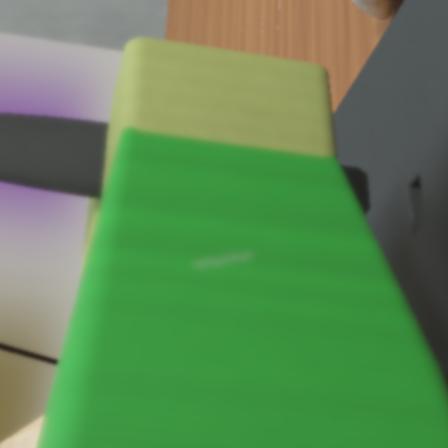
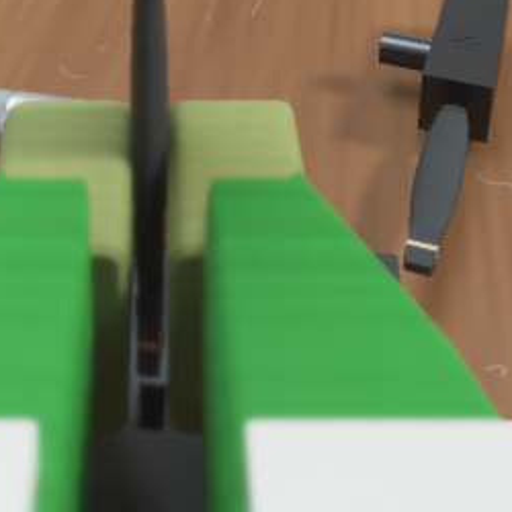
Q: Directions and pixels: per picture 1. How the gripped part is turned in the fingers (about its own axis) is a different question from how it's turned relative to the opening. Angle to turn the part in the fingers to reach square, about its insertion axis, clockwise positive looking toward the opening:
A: -6°
